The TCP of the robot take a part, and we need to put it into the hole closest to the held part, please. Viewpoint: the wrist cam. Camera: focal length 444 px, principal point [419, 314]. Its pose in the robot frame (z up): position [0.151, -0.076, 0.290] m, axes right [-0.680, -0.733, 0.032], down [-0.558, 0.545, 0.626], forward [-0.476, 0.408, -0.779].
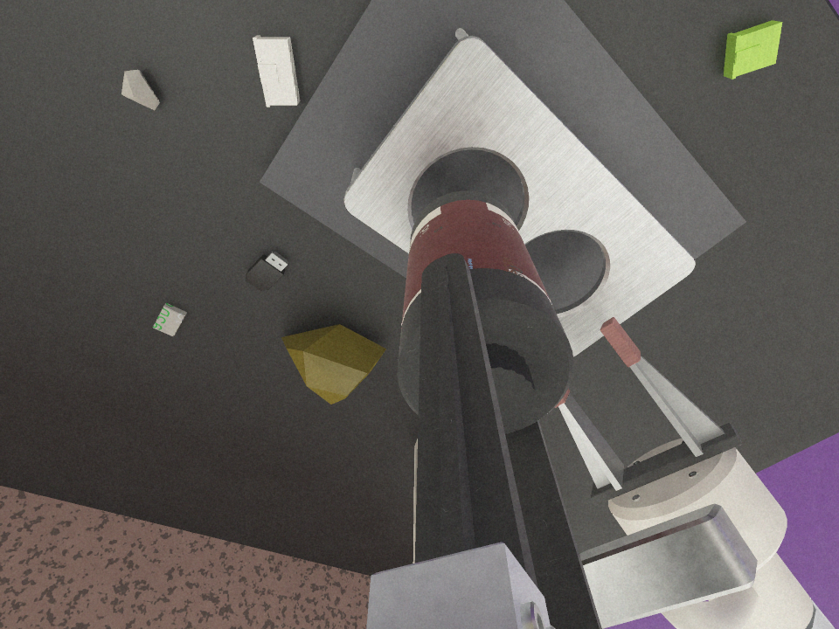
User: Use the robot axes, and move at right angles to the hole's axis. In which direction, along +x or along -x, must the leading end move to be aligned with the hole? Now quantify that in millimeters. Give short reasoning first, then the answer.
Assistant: Move right ≈ 7.0 mm, along [-0.45, -0.89, 0.00]
Move farther from the camera ≈ -11.4 mm, along [-0.89, 0.45, 0.00]
x: 7.0 × -0.45 + -11.4 × -0.89 = 7.0 mm
Answer: +x, 7.0 mm

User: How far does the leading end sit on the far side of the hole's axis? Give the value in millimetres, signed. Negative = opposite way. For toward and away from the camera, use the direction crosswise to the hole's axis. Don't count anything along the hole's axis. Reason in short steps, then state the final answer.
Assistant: Leading end at [463, 242], hole at [468, 208]
Gap along the axis ≈ 14.9 mm
Pushed straight in, it lands at [460, 229]
Its miss has a component of 18.0 px farther from the camera
Scale that way ≈ 1.58 px/mm
Offset = 18.0 / 1.58 = 11.4 mm
Answer: 11.4

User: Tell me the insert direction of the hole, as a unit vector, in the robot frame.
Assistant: [0.00, 0.00, -1.00]

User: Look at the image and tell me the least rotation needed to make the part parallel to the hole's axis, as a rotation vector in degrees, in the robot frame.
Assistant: [-3, -7, 0]

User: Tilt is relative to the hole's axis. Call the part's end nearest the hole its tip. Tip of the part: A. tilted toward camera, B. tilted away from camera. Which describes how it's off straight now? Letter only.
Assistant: B

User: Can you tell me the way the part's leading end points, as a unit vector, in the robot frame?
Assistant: [-0.13, 0.04, -0.99]

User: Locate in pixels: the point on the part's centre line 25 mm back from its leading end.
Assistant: [466, 261]

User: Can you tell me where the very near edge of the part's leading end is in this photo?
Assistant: [451, 195]

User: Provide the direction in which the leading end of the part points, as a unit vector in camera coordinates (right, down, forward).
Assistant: [0.02, -0.53, 0.85]

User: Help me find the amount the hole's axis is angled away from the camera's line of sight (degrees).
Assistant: 27 degrees

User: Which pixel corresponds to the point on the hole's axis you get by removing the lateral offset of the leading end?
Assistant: [471, 220]
